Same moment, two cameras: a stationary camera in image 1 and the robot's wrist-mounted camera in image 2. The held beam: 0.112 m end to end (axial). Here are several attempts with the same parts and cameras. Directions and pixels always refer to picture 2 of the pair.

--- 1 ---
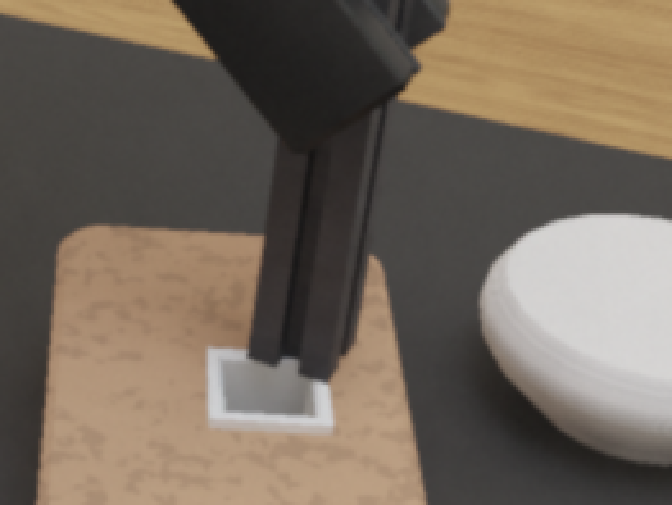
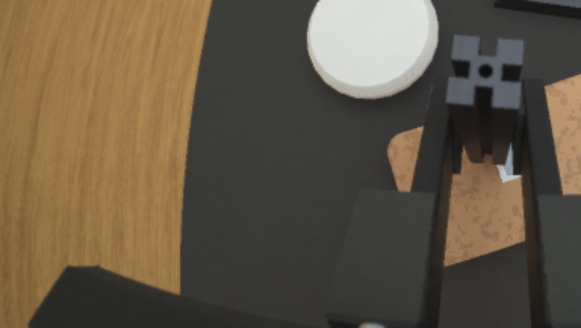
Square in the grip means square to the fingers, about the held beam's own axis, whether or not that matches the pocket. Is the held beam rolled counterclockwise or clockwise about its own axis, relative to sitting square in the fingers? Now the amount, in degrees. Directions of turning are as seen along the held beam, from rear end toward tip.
4.0° clockwise

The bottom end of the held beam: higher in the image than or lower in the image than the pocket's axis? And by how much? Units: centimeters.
0.2 cm higher

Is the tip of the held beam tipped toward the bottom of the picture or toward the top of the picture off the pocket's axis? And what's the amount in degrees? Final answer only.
0.9° down

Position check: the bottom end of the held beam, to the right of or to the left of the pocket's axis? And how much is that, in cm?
1.2 cm left

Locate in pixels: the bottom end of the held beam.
[489, 147]

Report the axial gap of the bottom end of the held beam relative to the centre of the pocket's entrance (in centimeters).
0.0

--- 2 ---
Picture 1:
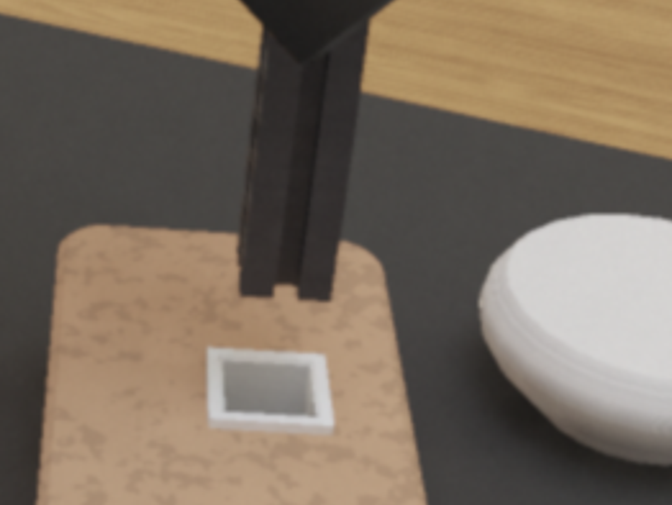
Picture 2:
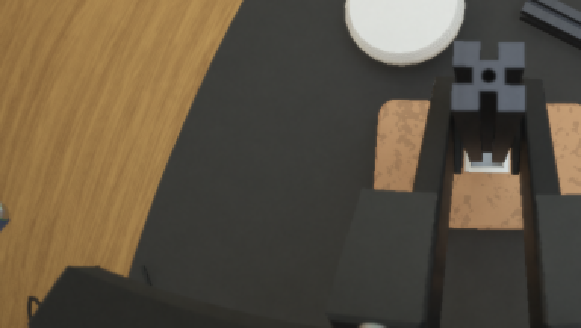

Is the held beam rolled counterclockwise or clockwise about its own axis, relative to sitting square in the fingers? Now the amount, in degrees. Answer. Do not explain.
0.0°

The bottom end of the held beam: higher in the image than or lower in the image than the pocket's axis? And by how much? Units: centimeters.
0.0 cm

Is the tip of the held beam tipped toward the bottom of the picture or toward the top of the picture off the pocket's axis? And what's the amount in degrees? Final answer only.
0.0°

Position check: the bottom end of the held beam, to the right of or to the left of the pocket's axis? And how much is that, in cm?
0.0 cm

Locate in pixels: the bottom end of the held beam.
[487, 145]

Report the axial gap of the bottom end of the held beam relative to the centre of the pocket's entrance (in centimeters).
2.2
